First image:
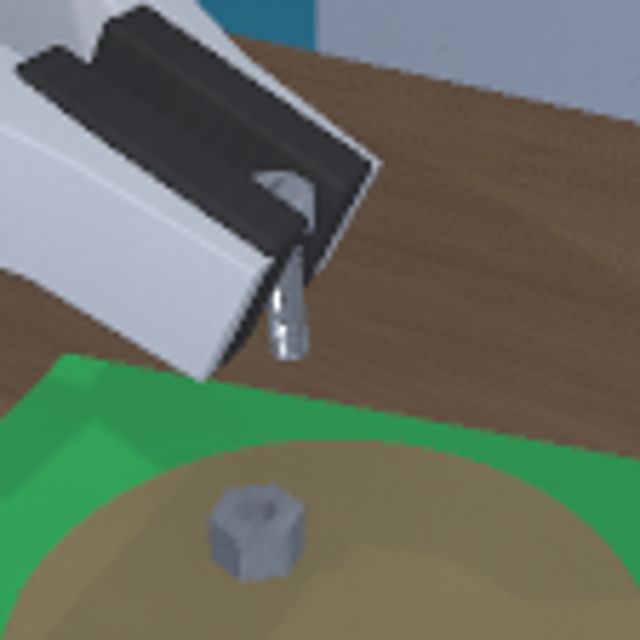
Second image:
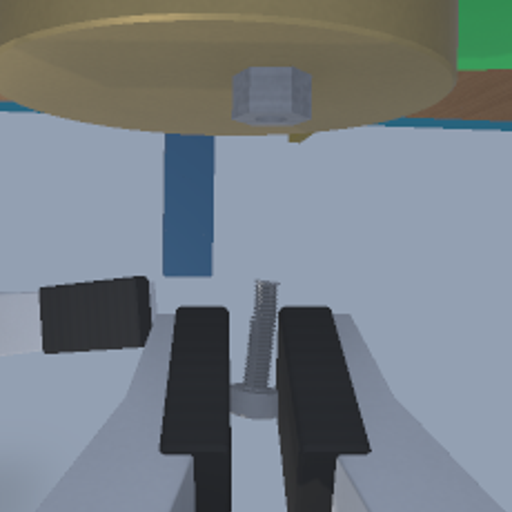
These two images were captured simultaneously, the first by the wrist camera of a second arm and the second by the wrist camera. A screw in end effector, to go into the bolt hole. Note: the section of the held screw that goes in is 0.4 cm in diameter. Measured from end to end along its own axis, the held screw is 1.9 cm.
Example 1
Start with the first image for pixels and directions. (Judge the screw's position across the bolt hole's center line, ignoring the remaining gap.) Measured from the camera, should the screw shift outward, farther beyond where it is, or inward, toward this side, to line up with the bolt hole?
Outward
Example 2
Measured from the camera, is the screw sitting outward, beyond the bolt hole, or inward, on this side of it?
Inward
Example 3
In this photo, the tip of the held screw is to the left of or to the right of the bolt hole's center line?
right
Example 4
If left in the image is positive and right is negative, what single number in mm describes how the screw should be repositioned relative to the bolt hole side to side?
+4 mm
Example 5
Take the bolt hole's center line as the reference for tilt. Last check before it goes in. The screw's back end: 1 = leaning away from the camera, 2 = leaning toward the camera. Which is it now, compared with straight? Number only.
2
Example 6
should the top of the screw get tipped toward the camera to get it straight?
no
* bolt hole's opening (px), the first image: [256, 511]
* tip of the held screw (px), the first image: [290, 350]
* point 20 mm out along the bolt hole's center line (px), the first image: [249, 363]
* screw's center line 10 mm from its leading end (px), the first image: [281, 270]
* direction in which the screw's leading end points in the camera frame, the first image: [0.03, 0.79, 0.61]
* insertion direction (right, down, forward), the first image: [-0.03, 0.84, 0.54]
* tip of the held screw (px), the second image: [268, 281]
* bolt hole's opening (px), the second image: [271, 119]
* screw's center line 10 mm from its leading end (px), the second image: [259, 349]
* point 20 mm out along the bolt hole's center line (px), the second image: [269, 262]
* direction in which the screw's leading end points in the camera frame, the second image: [0.12, -0.99, 0.03]
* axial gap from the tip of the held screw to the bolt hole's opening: 23 mm
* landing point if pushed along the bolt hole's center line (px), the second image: [270, 126]
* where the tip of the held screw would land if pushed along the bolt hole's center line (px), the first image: [295, 520]
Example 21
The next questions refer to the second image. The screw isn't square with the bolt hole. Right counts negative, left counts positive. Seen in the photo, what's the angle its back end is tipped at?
6°
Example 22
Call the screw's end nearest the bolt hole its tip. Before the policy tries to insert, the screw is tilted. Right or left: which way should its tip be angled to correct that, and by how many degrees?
Left, 6 degrees
